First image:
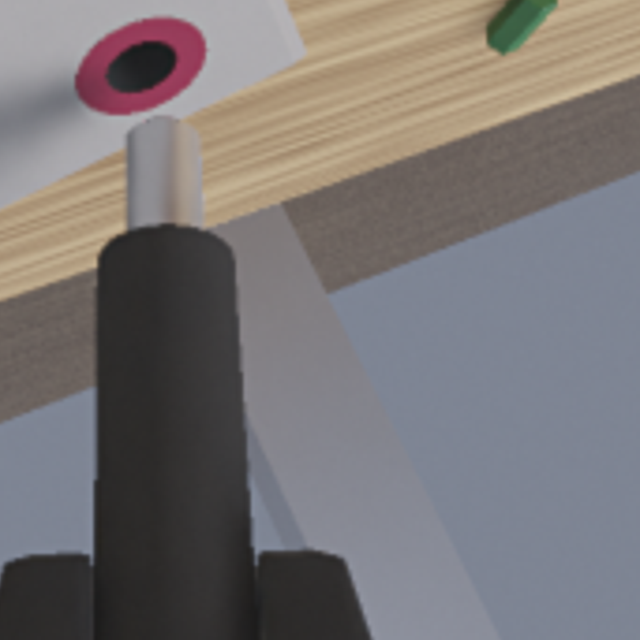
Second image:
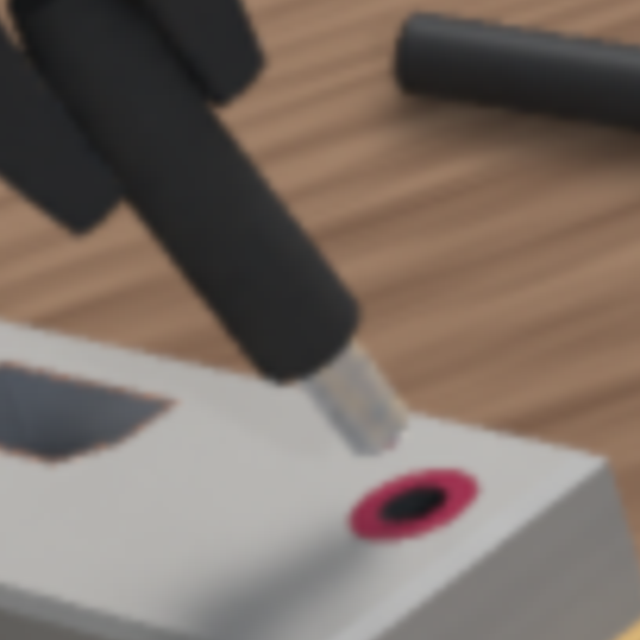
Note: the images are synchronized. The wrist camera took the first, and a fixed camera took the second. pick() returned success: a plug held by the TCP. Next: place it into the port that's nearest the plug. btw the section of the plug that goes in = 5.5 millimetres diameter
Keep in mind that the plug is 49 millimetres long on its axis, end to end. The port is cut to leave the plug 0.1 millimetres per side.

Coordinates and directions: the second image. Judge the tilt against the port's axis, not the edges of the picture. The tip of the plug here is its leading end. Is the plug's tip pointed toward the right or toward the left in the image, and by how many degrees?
Toward the right, 16.5°
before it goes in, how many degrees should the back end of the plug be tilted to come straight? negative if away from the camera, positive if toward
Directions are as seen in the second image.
-7.8°
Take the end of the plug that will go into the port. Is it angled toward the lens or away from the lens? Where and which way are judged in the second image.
Away from the lens
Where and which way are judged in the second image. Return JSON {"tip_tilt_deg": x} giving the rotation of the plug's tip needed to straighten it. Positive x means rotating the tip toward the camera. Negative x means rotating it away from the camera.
{"tip_tilt_deg": 7.8}
